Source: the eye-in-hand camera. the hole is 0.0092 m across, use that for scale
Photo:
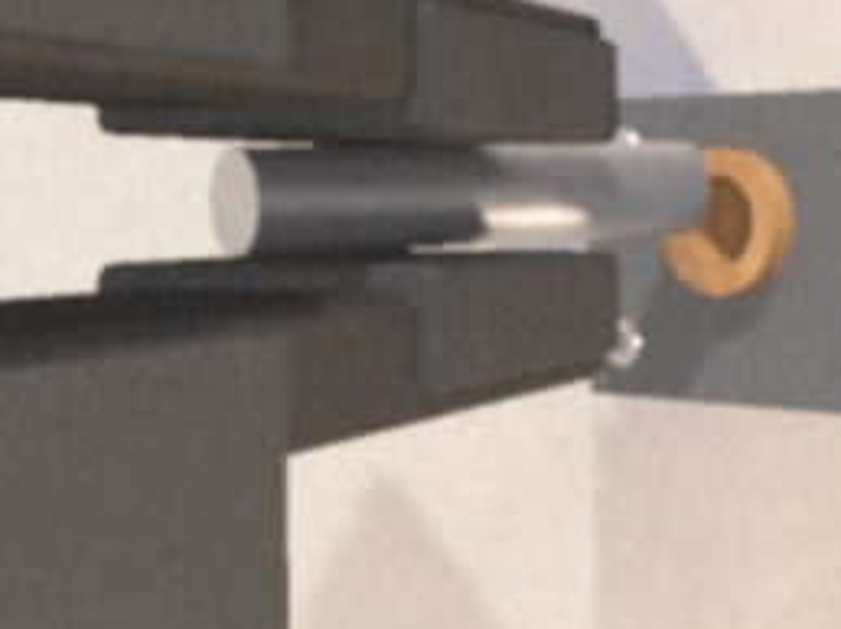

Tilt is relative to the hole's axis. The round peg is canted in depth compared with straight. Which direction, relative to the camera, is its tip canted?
Toward the camera
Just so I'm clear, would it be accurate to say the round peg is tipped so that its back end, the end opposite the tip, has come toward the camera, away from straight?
No
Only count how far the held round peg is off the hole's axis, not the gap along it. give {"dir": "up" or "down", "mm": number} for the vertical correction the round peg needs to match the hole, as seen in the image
{"dir": "down", "mm": 3.2}
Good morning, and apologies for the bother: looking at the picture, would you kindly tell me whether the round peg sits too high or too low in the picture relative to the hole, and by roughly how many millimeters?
Too high, by 3.2 mm
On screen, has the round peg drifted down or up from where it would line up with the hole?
Up
